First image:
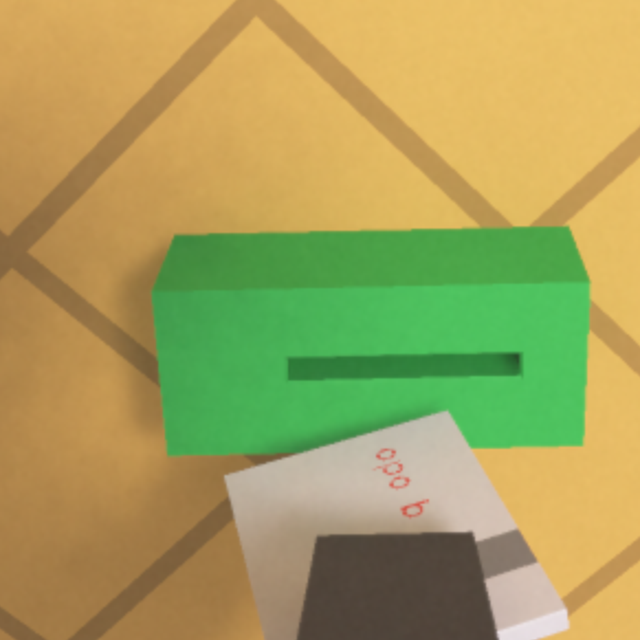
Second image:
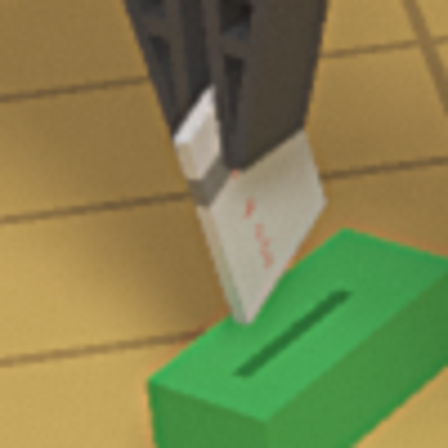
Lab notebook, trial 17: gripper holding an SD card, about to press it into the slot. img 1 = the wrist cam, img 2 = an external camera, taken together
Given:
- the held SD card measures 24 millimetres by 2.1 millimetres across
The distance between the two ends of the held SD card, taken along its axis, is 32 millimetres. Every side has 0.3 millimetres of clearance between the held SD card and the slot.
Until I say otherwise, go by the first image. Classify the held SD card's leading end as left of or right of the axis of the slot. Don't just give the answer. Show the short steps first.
Leading end at x=339, y=449, slot at x=404, y=368
Gap along the axis ≈ 4.9 mm
Pushed straight in, it lands at x=340, y=424
Its miss has a component of 63.1 px left
Scale that way ≈ 9.37 px/mm
Offset = 63.1 / 9.37 = 6.7 mm
So: left
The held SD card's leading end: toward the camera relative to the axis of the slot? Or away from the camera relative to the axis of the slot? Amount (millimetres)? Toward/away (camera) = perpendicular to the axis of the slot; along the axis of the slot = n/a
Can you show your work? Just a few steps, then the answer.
The first image: leading end at x=339, y=449, slot at x=404, y=368
The second image: leading end at x=281, y=262, slot at x=293, y=330
Let g be the gap along the axis, d the offset away from the first image's camera, and s the offset to the right in the first image
s ≈ -6.7 mm
In the first image it looks 8.1 mm out along the axis: 0.49 g + 0.87 d + 0.05 s = 8.1
In the second image it looks 9.2 mm out along the axis: 0.85 g + 0.34 d - 0.4 s = 9.2
Solving: g = 4.9 mm, d = 6.9 mm
So: 6.9 mm away
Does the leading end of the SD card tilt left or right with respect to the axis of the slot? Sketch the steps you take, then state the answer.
Leading end at x=339, y=449
10 mm back along its center line: x=362, y=505
If it were straight, that would be at x=336, y=508
The difference has a component of 26.4 px right
At about 10.41 px/mm, that's 26.4 / 10.41 = 2.5 mm
Its rear end leans asin(2.5 / 10) = 14° that way, so its leading end points left
So: left
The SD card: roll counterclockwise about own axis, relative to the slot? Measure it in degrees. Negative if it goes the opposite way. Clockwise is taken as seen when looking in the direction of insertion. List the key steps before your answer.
Across its leading end, its midline runs from x=226, y=483 to x=448, y=417
Matched to the slot, that would run from x=223, y=469 to x=449, y=431
So it's rolled about 8° counterclockwise
So: 8
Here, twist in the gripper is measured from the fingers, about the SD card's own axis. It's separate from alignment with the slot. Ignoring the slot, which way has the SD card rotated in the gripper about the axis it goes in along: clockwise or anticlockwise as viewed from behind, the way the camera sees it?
anticlockwise
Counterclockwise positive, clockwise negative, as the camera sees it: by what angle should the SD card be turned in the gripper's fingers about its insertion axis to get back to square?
-8°
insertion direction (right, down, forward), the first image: [-0.02, -0.34, 0.94]
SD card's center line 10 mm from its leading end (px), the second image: x=264, y=207
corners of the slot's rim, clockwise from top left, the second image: x=230, y=371, x=338, y=286, x=354, y=291, x=246, y=377
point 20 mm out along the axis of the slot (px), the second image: x=281, y=197
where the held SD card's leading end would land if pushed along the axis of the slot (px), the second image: x=284, y=294
